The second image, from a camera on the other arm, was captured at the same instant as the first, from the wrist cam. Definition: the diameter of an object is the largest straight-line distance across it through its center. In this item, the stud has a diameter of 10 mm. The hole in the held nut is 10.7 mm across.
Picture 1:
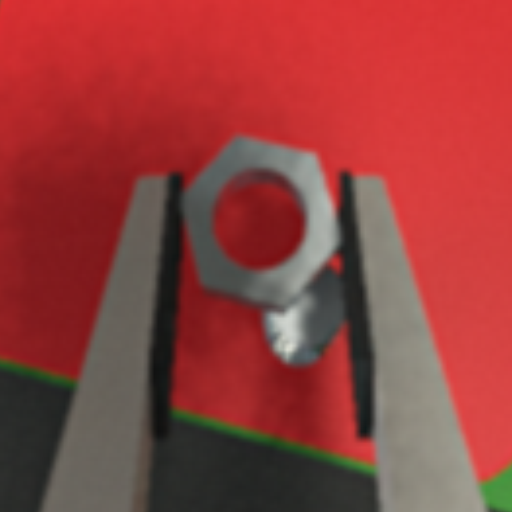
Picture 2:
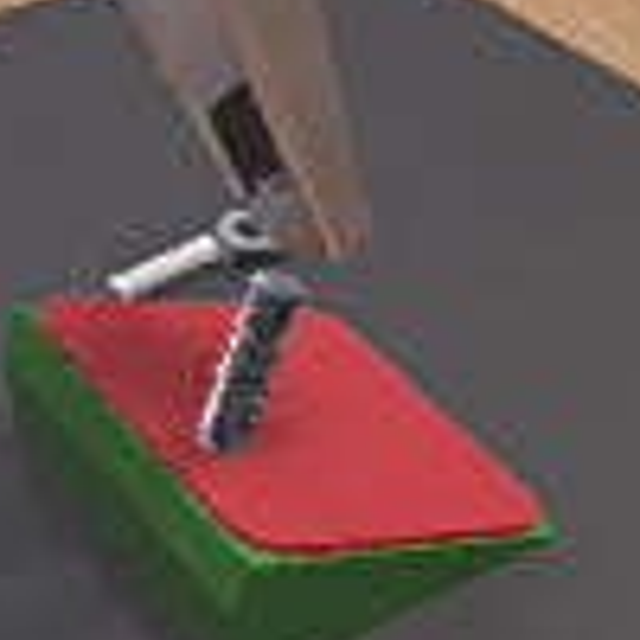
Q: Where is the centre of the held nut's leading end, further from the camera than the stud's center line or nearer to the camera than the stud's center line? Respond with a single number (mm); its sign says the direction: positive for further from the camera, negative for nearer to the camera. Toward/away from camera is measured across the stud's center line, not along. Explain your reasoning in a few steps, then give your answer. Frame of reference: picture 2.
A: Leading end at (292, 235), stud at (280, 280)
Gap along the axis ≈ 6.1 mm
Pushed straight on, it lands at (282, 264)
Its miss has a component of 16.1 px further from the camera
Scale that way ≈ 1.89 px/mm
Offset = 16.1 / 1.89 = 8.5 mm
=> +8.5
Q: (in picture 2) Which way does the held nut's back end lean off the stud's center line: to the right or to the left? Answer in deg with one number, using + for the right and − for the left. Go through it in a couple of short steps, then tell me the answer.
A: Leading end at (292, 235)
10 mm back along its center line: (309, 187)
If it were straight, that would be at (309, 187)
The difference has a component of 0.6 px to the right
At about 5.54 px/mm, that's 0.6 / 5.54 = 0.1 mm
Its back end leans asin(0.1 / 10) = 1° that way, so its leading end points to the left
=> +1
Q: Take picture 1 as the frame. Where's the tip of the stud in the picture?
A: (307, 299)
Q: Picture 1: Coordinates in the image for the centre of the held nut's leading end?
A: (260, 231)
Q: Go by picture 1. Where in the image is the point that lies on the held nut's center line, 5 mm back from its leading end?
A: (260, 223)
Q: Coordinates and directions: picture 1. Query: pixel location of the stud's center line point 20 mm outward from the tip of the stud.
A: (312, 279)
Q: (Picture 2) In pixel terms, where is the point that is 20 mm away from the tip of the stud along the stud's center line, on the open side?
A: (314, 182)
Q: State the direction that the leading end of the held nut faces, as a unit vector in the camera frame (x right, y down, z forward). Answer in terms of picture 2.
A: [-0.40, 0.81, 0.43]
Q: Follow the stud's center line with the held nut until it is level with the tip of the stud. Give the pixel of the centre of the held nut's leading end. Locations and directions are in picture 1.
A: (260, 239)
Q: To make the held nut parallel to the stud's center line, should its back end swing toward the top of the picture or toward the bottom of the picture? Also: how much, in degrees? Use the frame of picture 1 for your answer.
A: down, 1°
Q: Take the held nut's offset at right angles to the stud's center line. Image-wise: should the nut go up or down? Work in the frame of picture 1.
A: Down
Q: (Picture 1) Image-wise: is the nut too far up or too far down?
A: Too far up
